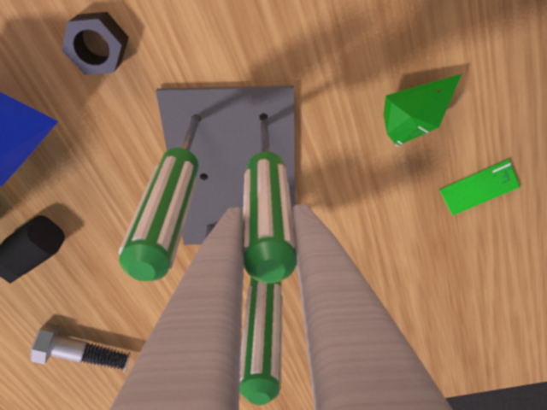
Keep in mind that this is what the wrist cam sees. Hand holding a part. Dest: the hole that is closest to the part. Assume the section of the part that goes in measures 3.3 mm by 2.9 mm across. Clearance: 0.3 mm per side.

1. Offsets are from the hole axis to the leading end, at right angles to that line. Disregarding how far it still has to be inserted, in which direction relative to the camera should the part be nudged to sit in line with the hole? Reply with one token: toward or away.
toward
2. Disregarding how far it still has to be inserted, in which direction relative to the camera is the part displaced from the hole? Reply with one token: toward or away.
away
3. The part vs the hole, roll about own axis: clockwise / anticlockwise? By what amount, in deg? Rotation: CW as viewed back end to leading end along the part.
Can't tell exactly from this view: somewhere between 16° clockwise and 15° anticlockwise. A closer look or another angle would help.
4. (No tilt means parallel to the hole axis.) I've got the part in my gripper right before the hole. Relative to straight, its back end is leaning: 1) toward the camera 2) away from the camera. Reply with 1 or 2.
1
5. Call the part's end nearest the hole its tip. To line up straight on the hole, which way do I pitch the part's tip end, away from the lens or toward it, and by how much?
Toward the lens, 4°
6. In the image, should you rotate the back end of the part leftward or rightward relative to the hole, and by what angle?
Leftward, 3°
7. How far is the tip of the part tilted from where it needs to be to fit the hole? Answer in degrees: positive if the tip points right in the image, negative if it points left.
-3°
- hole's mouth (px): (263, 117)
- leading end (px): (264, 124)
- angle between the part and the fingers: 0°
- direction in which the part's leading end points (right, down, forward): [-0.03, -0.52, 0.85]
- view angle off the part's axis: 22°
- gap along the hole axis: 0 mm
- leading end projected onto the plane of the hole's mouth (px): (264, 123)
